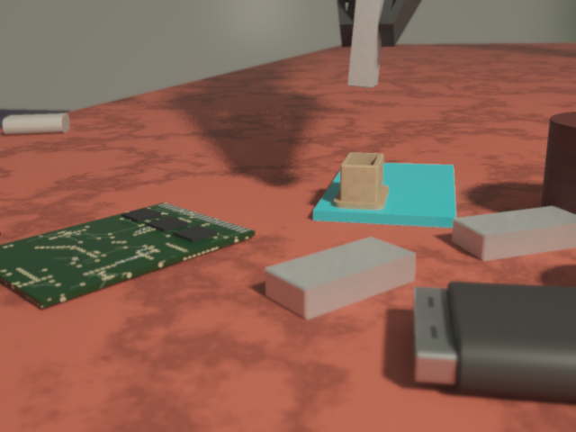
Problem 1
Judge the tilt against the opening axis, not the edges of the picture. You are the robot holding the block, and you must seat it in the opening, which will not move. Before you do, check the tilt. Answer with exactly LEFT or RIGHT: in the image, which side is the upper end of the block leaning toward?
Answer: RIGHT
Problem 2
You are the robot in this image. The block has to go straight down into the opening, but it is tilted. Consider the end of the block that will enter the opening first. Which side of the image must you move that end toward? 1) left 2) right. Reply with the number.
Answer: 2
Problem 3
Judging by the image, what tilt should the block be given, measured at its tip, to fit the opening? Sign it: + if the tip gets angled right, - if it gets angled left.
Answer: 5°
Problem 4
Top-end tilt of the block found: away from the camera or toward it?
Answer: The top end is tilted 2° away from the camera.
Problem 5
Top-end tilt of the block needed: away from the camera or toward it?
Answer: The top end needs tilting 2° toward the camera.
